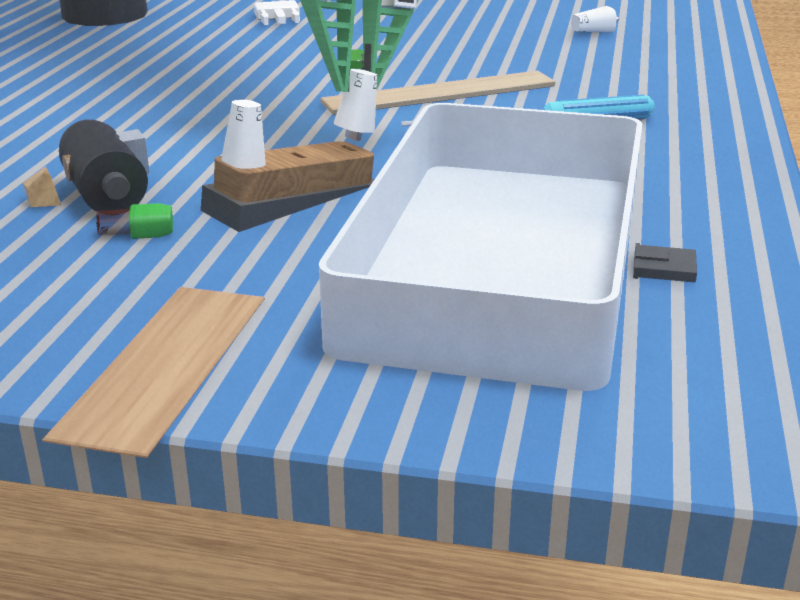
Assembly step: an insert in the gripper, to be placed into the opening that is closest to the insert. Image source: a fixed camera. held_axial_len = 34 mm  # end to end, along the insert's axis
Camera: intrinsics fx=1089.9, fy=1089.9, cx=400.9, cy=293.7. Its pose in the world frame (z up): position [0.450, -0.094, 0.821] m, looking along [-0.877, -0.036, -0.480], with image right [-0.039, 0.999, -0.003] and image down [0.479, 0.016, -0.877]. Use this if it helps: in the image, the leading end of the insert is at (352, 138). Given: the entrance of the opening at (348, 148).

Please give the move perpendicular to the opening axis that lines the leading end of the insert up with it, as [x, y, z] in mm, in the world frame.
[-2.3, -1.5, -0.1]
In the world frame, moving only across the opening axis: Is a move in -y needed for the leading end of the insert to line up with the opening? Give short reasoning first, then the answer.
Move right ≈ -1.4 mm, along [-0.05, 0.99, -0.11]
Move away from the camera ≈ 2.4 mm, along [-0.99, -0.06, -0.10]
y: -1.4 × 0.99 + 2.4 × -0.06 = -1.5 mm
Answer: yes
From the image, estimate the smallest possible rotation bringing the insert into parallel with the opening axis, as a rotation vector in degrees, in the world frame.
[5, 4, 0]
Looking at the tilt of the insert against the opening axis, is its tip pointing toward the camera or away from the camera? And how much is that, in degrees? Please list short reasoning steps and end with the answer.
If it were straight, the insert would be seen about 75° from end-on
It's seen about 79° from end-on
Its rear end leans 79 - 75 = 4° away from the camera, so its tip points toward the camera
Answer: toward, 4°
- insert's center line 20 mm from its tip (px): (358, 100)
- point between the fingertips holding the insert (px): (356, 92)
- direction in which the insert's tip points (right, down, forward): [-0.19, 0.93, 0.32]
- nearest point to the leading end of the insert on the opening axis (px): (349, 137)
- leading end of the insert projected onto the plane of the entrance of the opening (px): (351, 149)
